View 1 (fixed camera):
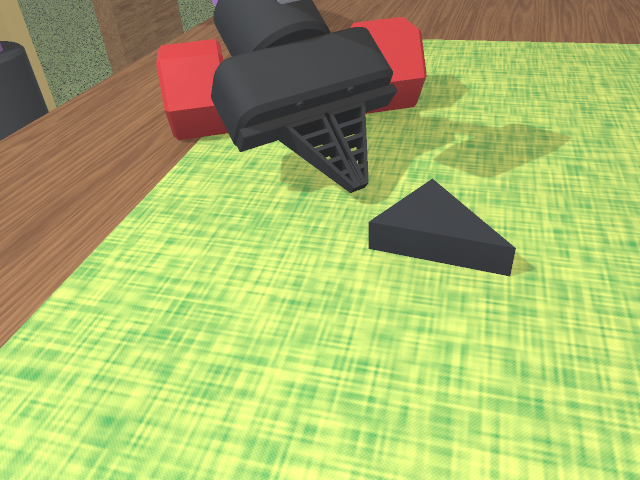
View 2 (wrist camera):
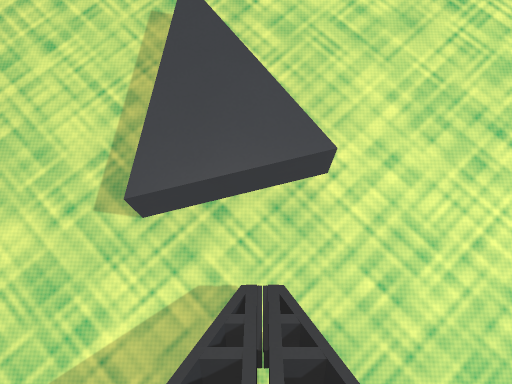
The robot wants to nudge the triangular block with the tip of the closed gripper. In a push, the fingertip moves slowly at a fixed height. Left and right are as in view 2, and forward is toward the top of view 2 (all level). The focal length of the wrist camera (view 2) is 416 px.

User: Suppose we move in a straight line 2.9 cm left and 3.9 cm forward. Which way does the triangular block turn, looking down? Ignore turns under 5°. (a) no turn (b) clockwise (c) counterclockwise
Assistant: b

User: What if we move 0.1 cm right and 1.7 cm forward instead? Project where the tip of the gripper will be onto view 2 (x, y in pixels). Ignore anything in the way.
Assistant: [267, 225]

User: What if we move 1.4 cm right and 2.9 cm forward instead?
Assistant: [314, 182]
